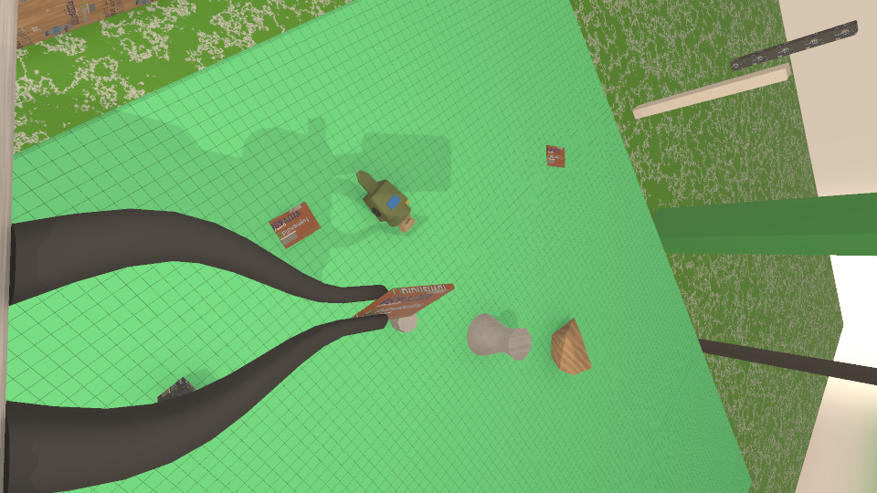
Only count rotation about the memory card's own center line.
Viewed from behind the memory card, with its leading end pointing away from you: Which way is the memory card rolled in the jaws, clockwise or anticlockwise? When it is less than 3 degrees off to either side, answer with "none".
anticlockwise
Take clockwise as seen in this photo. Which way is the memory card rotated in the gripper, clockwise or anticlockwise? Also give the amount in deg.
31 degrees anticlockwise
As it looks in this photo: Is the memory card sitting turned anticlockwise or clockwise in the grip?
anticlockwise
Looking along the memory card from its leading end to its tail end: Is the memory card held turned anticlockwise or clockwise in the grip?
clockwise
